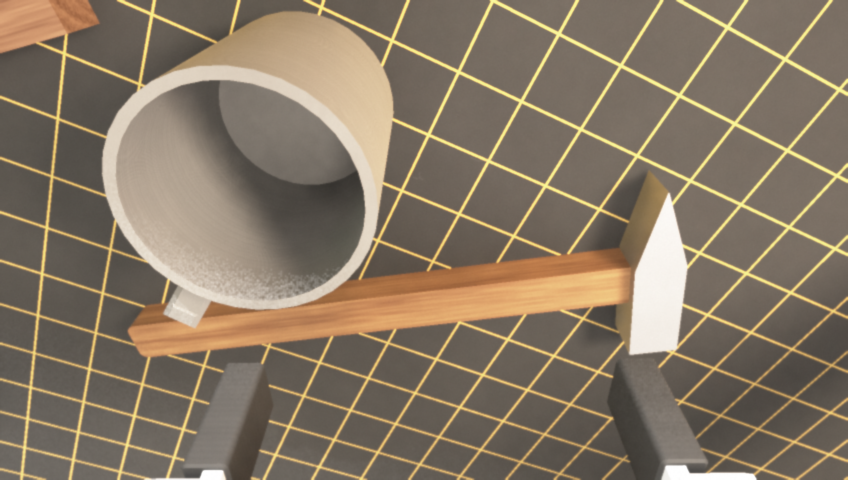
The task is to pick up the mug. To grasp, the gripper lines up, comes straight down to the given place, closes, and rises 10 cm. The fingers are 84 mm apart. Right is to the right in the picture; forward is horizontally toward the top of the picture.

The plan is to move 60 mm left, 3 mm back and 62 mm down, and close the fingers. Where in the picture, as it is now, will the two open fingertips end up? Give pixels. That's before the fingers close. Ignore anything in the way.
(144, 258) and (384, 255)

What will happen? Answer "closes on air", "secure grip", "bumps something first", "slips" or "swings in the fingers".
secure grip
